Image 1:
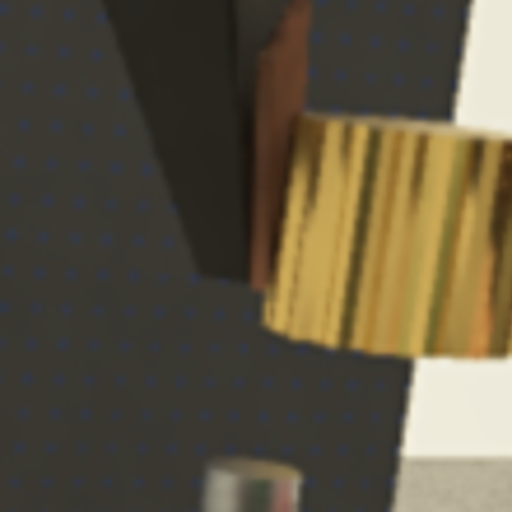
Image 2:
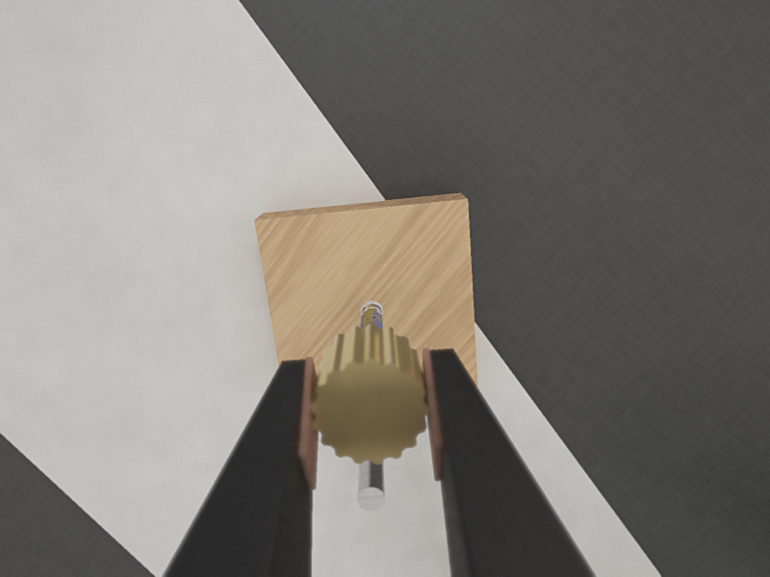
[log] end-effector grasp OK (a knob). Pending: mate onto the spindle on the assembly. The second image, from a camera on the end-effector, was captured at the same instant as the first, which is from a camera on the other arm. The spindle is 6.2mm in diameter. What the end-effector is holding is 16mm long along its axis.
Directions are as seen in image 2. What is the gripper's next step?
Shift the knob 33.4 mm away from the camera. Then push it straight on.
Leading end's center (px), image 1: [391, 338]
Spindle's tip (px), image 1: [253, 469]
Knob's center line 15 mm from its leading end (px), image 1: [421, 142]
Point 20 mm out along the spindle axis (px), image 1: [296, 162]
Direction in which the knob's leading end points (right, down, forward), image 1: [-0.09, 0.96, 0.27]
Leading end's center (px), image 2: [370, 371]
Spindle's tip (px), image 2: [371, 499]
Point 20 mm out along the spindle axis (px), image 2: [370, 569]
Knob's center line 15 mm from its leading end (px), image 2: [370, 409]
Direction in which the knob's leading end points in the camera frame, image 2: [-0.02, -0.29, 0.96]
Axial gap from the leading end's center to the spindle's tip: 5.4 mm
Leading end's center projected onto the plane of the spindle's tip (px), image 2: [370, 359]
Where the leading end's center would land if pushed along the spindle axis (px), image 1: [380, 406]
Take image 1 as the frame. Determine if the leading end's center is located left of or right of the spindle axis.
Right
